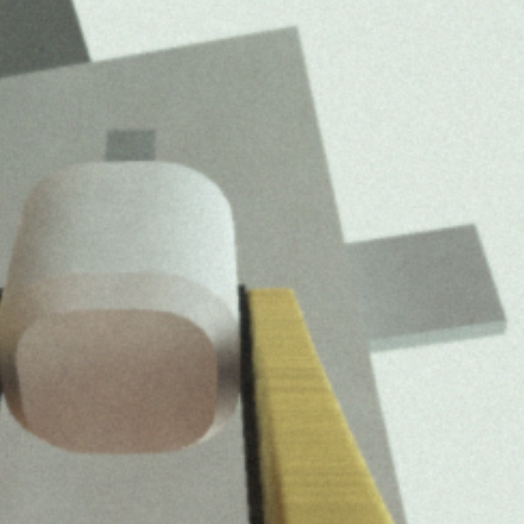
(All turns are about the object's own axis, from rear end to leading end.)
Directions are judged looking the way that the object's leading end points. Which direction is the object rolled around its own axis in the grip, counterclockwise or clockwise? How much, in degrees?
0.0 deg
